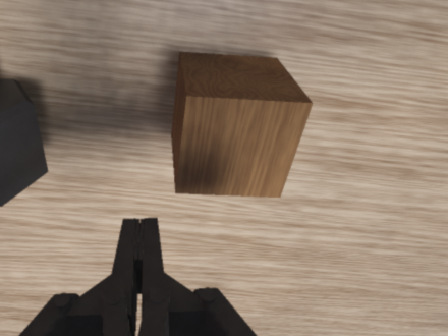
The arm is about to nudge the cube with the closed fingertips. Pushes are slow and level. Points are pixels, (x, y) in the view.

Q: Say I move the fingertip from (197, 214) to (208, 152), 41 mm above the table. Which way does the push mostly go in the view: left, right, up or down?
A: up

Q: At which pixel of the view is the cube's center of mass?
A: (228, 122)

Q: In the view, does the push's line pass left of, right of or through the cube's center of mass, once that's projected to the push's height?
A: Left of it

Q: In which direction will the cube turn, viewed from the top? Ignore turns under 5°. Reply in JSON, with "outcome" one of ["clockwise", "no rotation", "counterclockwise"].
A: {"outcome": "clockwise"}
